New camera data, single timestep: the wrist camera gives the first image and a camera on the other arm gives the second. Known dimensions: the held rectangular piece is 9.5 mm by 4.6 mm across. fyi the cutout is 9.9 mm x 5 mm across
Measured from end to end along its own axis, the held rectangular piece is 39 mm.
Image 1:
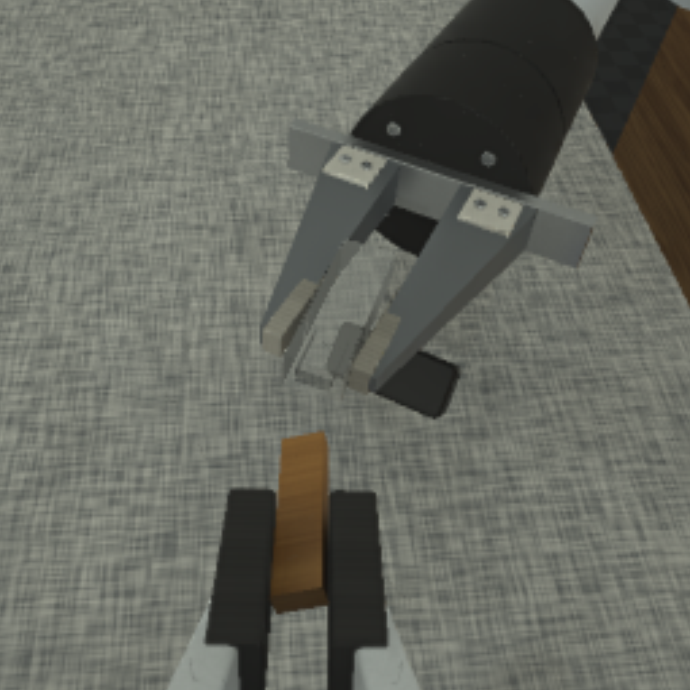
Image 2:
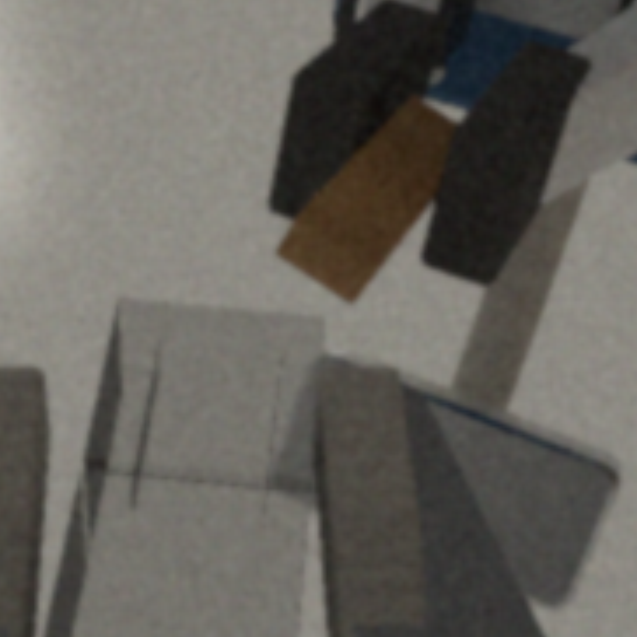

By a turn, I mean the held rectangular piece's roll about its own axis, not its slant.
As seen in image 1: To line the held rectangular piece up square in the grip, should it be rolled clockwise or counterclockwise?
clockwise
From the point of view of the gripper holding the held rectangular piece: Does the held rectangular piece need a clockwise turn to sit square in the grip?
yes
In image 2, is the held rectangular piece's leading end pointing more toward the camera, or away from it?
toward
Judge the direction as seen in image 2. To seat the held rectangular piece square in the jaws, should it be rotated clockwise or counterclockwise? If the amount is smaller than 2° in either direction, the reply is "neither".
counterclockwise
